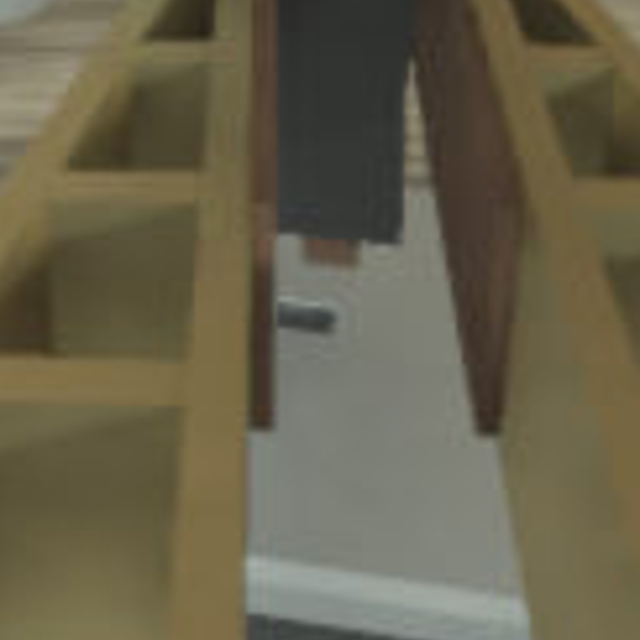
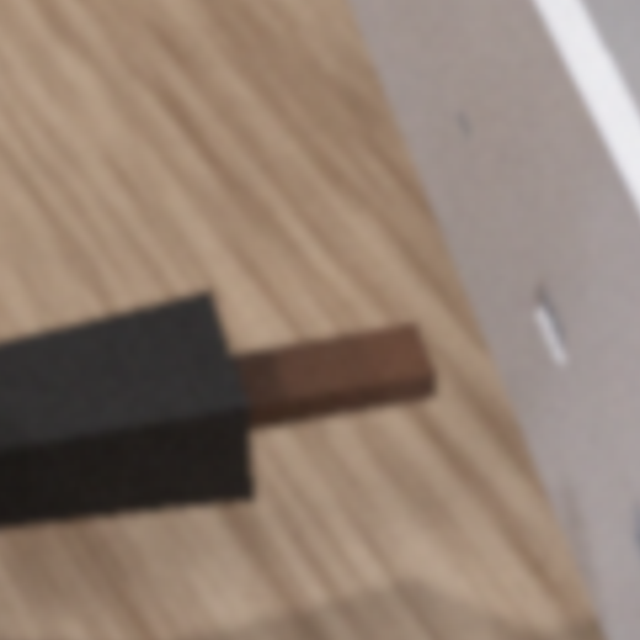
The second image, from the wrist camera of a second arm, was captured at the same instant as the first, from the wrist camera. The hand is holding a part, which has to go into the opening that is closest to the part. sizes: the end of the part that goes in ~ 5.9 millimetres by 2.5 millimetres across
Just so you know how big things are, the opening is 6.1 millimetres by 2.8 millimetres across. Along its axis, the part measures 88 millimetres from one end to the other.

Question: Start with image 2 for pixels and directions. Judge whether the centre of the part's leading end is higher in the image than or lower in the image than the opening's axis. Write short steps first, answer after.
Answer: Tip at (426, 359), opening at (550, 320)
Gap along the axis ≈ 8.5 mm
Pushed straight in, it lands at (540, 340)
Its miss has a component of 17.8 px down in the image
Scale that way ≈ 13.86 px/mm
Offset = 17.8 / 13.86 = 1.3 mm
So: lower

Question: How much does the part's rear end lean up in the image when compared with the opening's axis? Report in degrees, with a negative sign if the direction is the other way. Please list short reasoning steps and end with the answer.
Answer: Tip at (426, 359)
20 mm back along its center line: (153, 408)
If it were straight, that would be at (152, 405)
The difference has a component of 3.1 px down in the image
At about 14.02 px/mm, that's 3.1 / 14.02 = 0.2 mm
Its rear end leans asin(0.2 / 20) = 1° that way, so its tip points up in the image
So: -1

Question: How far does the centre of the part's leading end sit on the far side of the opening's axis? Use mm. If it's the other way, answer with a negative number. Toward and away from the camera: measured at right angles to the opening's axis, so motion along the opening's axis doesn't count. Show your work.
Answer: Image 2: tip at (426, 359), opening at (550, 320)
Image 1: tip at (330, 254), opening at (305, 317)
Let g be the gap along the axis, d the offset away from image 2's camera, and s the offset downward in image 2
s ≈ 1.3 mm
In image 2 it looks 9.2 mm out along the axis: 0.97 g + 0.23 d = 9.2
In image 1 it looks 2.1 mm across the axis (right is positive): 0.75 d - 0.66 s = 2.1
Solving: g = 8.5 mm, d = 3.9 mm
So: +3.9
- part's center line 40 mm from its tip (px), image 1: (342, 47)
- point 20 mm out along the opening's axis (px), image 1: (310, 238)
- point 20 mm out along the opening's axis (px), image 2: (273, 366)
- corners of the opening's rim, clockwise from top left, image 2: (538, 279), (562, 334), (561, 363), (537, 308)
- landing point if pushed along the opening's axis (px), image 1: (326, 287)

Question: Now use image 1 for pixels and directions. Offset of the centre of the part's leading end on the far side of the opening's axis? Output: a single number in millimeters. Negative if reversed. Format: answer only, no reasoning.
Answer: +3.6

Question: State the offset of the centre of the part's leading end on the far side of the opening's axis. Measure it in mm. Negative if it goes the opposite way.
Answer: +3.6
